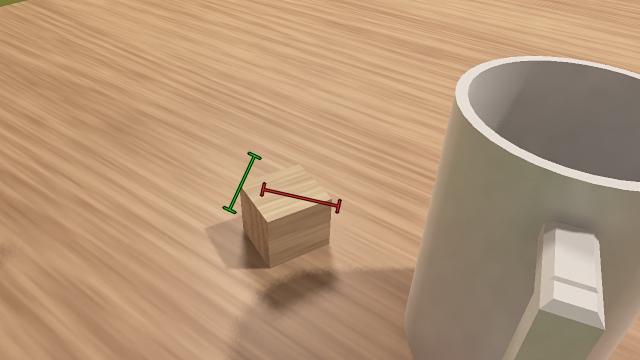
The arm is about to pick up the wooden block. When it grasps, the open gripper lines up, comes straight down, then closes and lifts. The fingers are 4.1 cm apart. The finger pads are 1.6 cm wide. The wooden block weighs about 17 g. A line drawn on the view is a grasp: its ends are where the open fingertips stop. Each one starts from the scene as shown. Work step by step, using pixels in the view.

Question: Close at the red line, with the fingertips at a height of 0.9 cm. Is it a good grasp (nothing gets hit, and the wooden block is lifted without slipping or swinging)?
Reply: Open fingertips: [263, 189] and [338, 206]
Way in: clear.
The fingers overlap it by 2.0 cm from their tips.
They meet a corner or a slope.
That's too steep for friction to hold.
Answer: No

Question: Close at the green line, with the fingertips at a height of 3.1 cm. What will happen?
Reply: Open fingertips: [229, 210] and [254, 155]
Way in: clear.
Between the pads: nothing. They close 0.2 cm short of it.
Answer: The fingers miss it, and close on air.
